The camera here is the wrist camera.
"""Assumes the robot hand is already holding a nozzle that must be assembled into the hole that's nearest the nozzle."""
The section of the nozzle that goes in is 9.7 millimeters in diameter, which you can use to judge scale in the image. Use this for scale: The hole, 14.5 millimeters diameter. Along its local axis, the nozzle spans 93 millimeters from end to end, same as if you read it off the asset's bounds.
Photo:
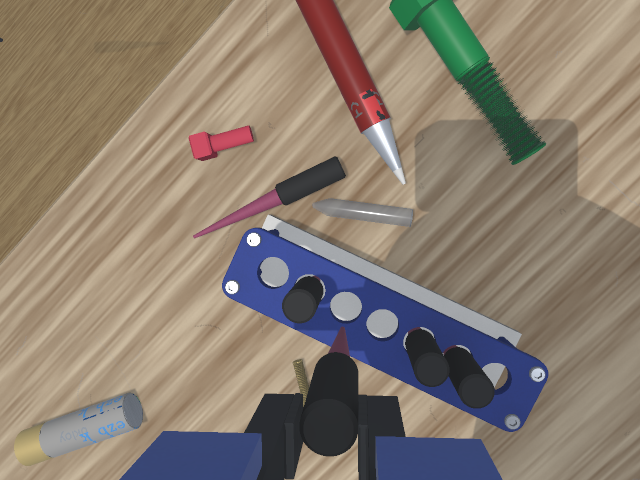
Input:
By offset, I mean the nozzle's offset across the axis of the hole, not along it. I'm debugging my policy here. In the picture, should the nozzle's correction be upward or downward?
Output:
Upward
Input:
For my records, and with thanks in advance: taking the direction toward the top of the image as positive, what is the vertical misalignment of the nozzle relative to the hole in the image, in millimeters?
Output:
-4.1 mm
